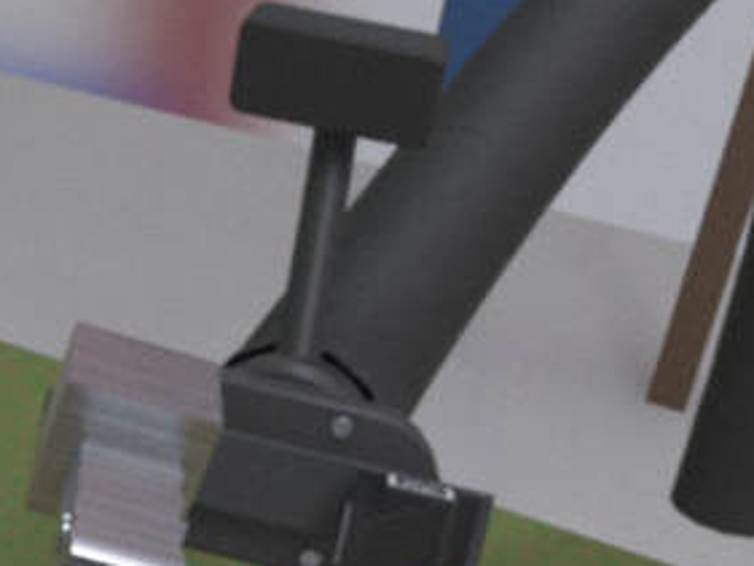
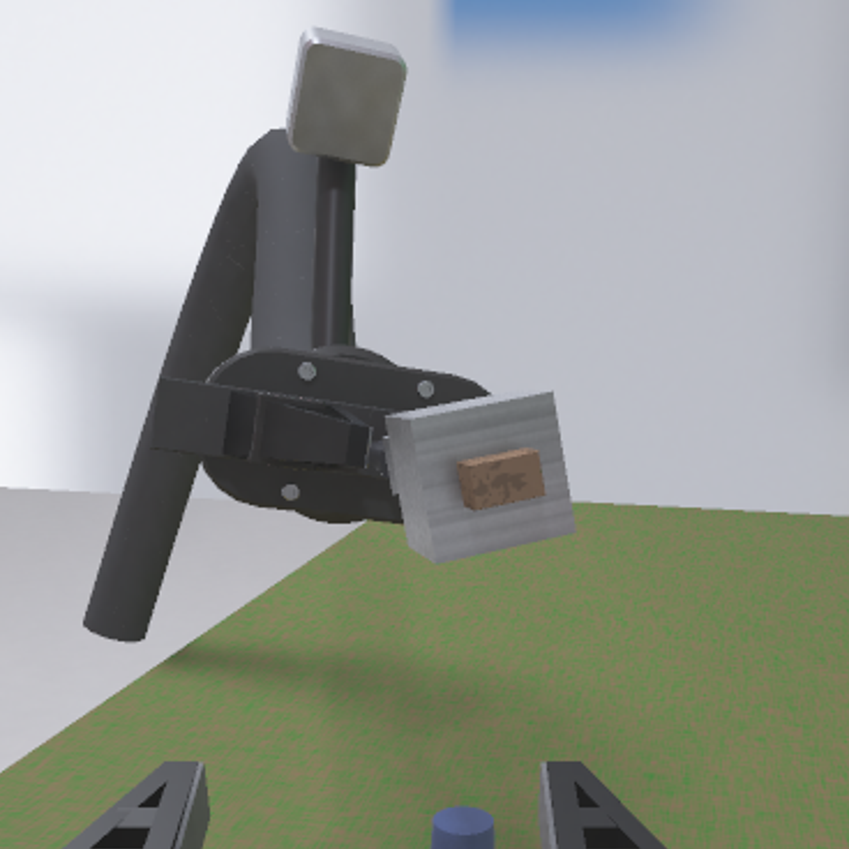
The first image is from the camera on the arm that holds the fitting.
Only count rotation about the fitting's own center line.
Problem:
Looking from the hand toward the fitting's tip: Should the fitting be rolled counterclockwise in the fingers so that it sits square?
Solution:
Yes
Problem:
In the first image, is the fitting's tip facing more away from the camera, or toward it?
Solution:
Away
